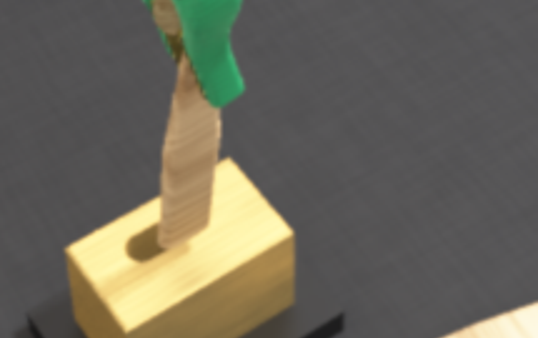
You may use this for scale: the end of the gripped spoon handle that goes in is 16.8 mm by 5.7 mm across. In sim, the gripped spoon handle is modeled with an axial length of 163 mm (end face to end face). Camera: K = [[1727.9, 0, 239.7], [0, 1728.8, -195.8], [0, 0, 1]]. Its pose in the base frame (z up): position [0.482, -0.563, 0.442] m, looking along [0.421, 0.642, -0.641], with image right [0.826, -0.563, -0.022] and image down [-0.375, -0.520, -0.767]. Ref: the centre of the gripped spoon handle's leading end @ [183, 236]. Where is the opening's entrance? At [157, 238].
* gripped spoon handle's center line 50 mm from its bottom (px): [190, 161]
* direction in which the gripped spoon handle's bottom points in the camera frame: [-0.06, 0.61, 0.79]
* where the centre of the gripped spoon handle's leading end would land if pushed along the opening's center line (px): [184, 251]
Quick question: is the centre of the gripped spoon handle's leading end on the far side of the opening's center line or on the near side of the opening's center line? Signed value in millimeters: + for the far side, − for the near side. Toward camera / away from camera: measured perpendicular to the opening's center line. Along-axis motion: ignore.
-5.4
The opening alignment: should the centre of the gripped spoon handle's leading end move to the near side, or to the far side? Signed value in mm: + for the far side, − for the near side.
5.4
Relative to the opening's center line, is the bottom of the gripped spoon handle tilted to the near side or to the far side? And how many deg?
far side, 13 deg
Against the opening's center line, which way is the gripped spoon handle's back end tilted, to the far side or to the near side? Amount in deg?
near side, 13 deg
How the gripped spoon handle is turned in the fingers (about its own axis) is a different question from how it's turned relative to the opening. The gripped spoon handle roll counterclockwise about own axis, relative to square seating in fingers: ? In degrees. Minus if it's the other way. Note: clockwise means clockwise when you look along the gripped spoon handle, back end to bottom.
0
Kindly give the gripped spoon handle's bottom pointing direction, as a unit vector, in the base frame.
[0.05, 0.22, -0.97]
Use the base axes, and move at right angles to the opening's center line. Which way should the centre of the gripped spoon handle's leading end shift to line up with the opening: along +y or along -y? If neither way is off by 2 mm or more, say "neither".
+y
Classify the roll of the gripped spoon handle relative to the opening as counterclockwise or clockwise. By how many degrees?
clockwise, 2 deg
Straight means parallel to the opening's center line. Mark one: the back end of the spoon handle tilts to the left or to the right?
right
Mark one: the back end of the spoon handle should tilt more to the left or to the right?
left
